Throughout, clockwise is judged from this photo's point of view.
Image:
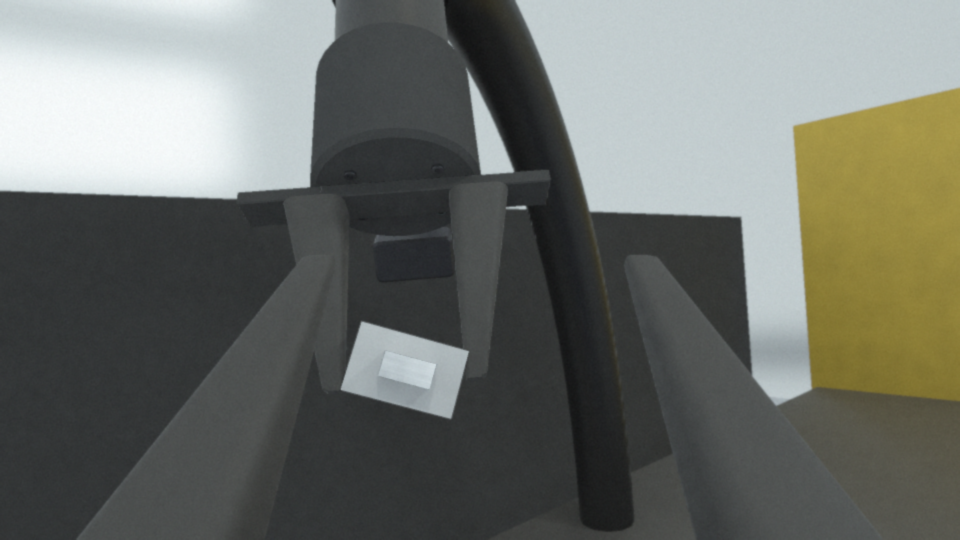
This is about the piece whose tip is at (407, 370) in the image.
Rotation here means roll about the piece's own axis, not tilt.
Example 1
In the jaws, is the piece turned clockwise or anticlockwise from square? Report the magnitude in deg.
Clockwise, 20°
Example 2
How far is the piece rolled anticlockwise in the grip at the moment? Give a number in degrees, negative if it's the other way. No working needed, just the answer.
-20
